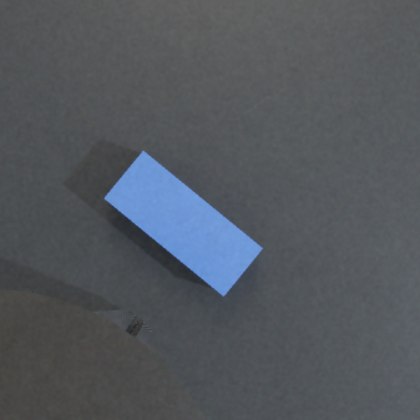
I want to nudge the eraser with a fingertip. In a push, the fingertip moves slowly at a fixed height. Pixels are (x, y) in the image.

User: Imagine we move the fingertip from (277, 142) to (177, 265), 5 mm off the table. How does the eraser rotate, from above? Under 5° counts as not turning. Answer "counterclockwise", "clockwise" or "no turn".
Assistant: clockwise
